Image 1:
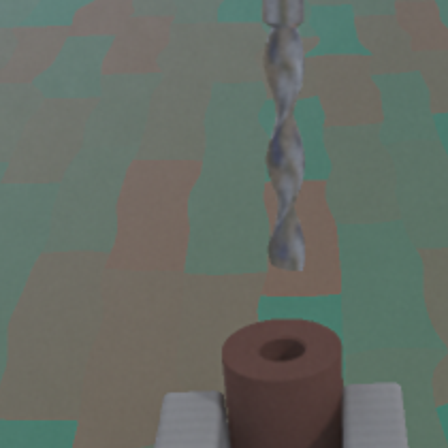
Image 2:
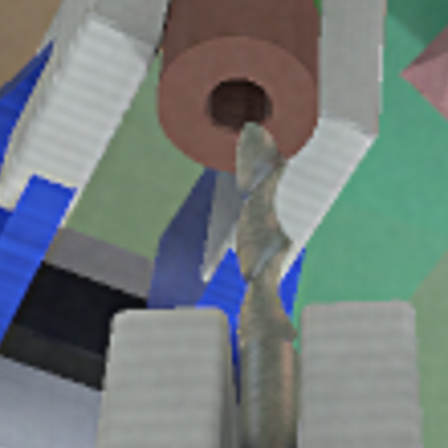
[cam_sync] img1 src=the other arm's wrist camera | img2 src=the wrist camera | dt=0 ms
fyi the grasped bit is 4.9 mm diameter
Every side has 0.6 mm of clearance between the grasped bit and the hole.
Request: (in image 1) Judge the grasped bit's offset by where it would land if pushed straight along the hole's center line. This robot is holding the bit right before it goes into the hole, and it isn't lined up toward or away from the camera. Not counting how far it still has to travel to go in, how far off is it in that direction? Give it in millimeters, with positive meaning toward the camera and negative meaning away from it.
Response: -3.7 mm
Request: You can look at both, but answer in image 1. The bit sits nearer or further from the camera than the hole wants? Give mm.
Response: Further, 3.7 mm.
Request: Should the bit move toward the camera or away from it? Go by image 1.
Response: toward
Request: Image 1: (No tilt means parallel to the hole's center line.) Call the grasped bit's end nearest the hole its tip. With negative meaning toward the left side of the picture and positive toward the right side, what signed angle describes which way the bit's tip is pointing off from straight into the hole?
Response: -2.2°
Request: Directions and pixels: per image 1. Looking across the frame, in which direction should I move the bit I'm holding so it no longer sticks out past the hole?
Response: To the left.
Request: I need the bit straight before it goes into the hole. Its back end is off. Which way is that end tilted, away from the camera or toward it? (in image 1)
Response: Away from the camera.
